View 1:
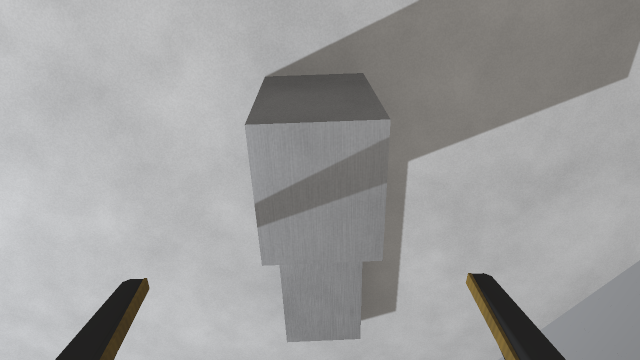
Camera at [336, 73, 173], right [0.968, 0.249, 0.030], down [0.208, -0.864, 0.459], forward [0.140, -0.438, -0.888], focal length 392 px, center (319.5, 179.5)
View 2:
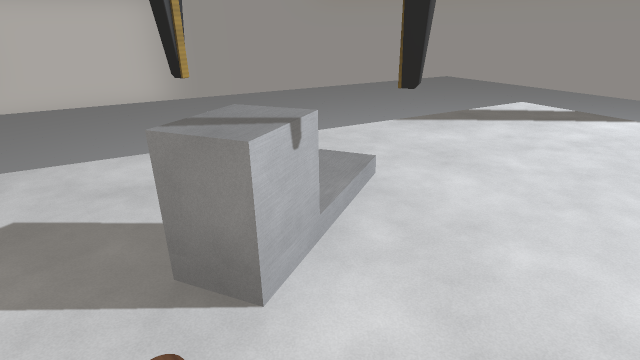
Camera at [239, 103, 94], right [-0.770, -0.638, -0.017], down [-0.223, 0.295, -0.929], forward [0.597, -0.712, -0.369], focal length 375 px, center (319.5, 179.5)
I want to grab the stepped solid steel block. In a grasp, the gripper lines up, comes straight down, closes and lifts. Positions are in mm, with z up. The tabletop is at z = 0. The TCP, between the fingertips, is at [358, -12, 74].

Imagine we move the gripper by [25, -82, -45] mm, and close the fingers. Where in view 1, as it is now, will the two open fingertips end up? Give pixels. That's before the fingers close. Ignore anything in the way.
[219, 349] and [415, 344]

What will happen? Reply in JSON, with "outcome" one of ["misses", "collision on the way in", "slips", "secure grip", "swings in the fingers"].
{"outcome": "misses"}

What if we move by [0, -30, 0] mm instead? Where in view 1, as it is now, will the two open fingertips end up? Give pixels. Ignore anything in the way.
[144, 346] and [432, 340]

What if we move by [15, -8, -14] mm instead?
[202, 279] and [479, 274]
